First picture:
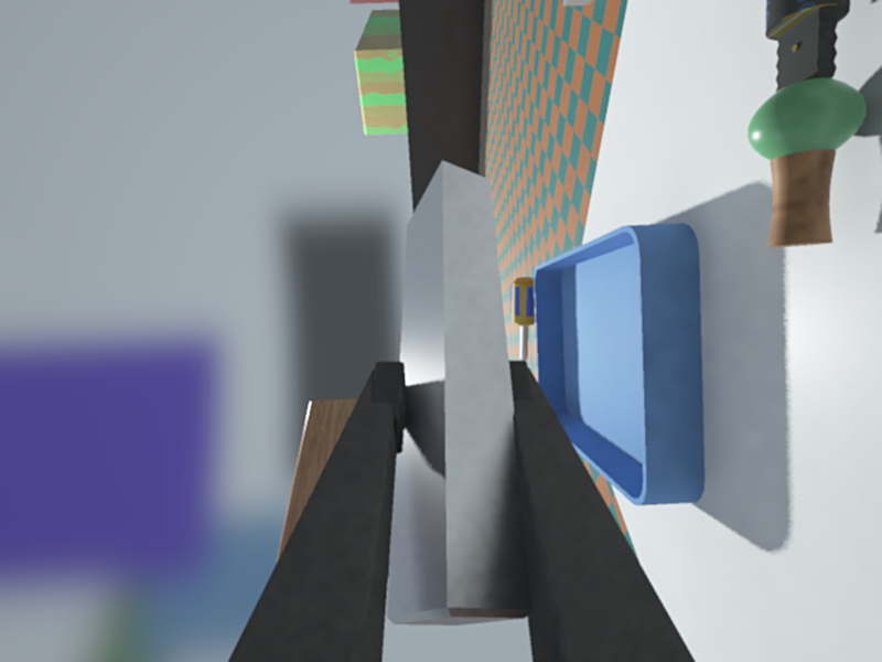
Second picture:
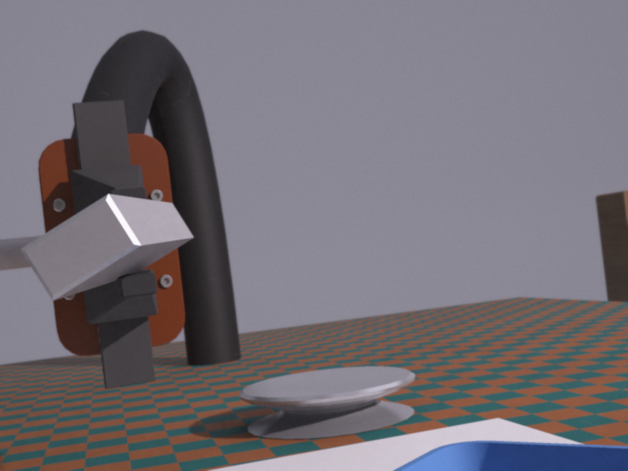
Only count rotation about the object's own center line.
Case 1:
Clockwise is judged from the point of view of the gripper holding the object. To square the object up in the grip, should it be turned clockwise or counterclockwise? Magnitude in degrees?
counterclockwise, 26°
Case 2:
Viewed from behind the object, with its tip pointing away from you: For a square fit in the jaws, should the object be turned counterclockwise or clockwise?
counterclockwise
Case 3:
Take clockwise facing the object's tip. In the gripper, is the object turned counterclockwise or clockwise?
counterclockwise
